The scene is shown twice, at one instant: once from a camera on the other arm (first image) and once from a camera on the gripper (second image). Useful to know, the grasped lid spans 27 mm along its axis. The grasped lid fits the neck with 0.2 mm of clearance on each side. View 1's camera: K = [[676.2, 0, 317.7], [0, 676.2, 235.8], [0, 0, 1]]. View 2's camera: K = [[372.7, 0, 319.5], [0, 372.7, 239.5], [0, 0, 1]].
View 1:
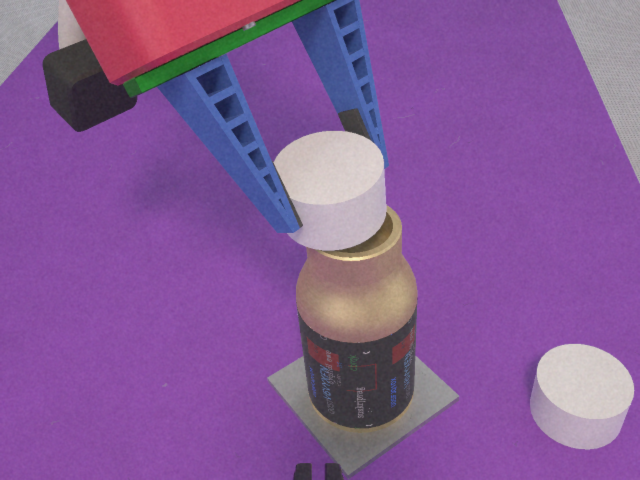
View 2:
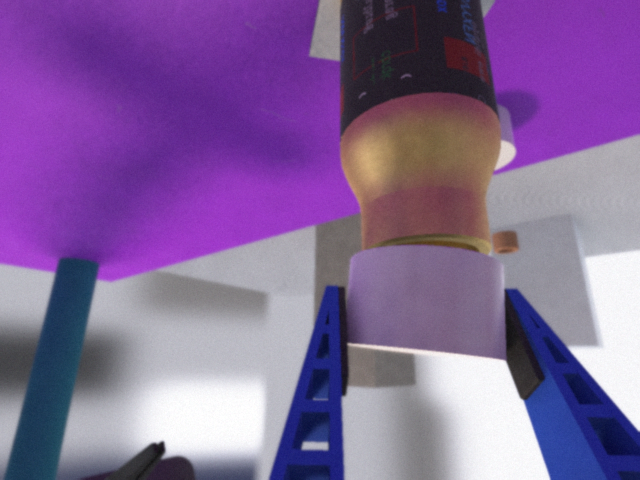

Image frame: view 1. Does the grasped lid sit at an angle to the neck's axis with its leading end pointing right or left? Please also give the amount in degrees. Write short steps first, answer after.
Leading end at (333, 212)
20 mm back along its center line: (329, 178)
If it were straight, that would be at (330, 175)
The difference has a component of 2.0 px left
At about 2.37 px/mm, that's 2.0 / 2.37 = 0.8 mm
Its tail end leans asin(0.8 / 20) = 2° that way, so its leading end points right
So: 2° right

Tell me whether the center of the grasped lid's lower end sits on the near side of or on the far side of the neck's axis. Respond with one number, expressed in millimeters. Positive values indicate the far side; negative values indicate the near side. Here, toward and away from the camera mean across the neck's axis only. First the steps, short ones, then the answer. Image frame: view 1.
View 1: leading end at (333, 212), neck at (352, 225)
View 2: leading end at (423, 265), neck at (424, 256)
Let g be the gap along the axis, d the offset away from view 1's camera, and s the offset to the right in view 1
s ≈ -8.1 mm
In view 1 it looks 6.5 mm out along the axis: 0.76 g + 0.65 d + 0.01 s = 6.5
In view 2 it looks 2.9 mm out along the axis: 0.96 g - 0.13 d + 0.23 s = 2.9
Solving: g = 5.5 mm, d = 3.7 mm
So: 3.7

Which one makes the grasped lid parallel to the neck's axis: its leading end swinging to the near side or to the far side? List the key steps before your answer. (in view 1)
If it were straight, the grasped lid would be seen about 51° from end-on
It's seen about 46° from end-on
Its tail end leans 51 - 46 = 5° to the near side, so its leading end points to the far side
So: near side

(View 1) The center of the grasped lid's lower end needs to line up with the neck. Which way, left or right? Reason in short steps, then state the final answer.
Leading end at (333, 212), neck at (352, 225)
Gap along the axis ≈ 5.5 mm
Pushed straight on, it lands at (334, 221)
Its miss has a component of 18.3 px left
Scale that way ≈ 2.25 px/mm
Offset = 18.3 / 2.25 = 8.1 mm
So: right
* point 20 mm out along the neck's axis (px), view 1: (351, 189)
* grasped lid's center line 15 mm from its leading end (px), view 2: (421, 312)
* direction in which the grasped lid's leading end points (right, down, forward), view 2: [0.11, -0.95, 0.28]
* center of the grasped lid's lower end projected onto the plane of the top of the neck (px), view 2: (421, 249)
